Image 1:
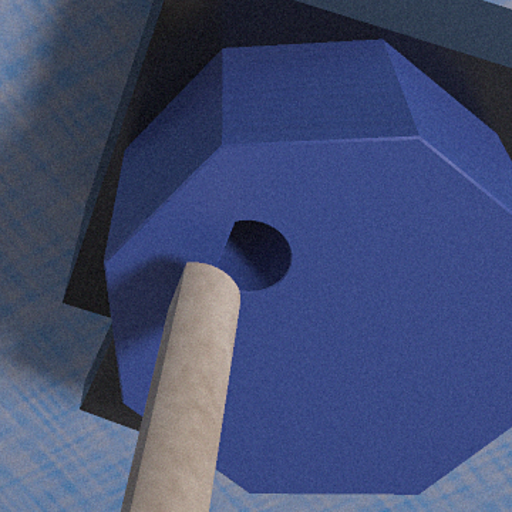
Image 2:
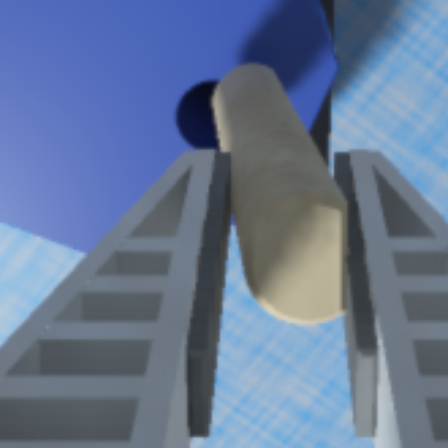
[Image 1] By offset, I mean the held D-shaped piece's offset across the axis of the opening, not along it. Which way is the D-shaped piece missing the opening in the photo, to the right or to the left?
It's missing it to the left.
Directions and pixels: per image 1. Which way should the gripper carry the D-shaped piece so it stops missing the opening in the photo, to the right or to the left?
It should carry it to the right.
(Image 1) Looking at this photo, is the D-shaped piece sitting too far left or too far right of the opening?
It's sitting too far left.
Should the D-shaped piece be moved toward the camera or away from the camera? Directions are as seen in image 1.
toward the camera
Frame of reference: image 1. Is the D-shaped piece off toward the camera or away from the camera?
away from the camera
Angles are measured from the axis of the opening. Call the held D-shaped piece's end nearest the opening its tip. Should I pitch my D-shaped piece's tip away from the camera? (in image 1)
Yes.
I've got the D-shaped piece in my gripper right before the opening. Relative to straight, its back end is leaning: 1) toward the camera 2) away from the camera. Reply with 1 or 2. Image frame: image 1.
2
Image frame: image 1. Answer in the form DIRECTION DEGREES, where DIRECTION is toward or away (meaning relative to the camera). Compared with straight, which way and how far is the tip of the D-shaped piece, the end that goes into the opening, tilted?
toward 6
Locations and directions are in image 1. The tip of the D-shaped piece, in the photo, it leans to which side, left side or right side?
right
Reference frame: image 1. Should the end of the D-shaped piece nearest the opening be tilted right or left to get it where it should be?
left
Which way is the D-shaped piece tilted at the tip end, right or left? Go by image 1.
Right
